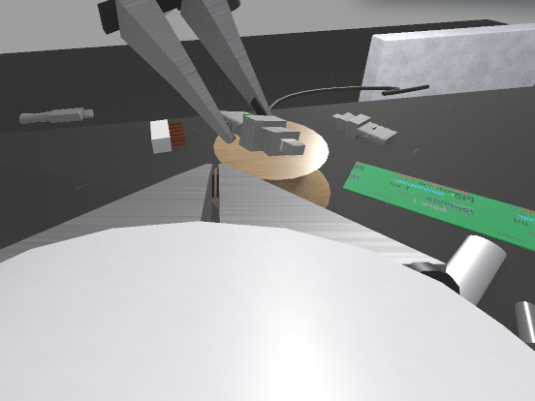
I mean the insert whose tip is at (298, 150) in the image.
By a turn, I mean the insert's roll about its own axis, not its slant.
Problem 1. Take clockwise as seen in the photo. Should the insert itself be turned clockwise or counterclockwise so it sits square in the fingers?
counterclockwise

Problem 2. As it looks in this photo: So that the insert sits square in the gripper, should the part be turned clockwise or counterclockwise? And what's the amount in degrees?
counterclockwise, 27.7°
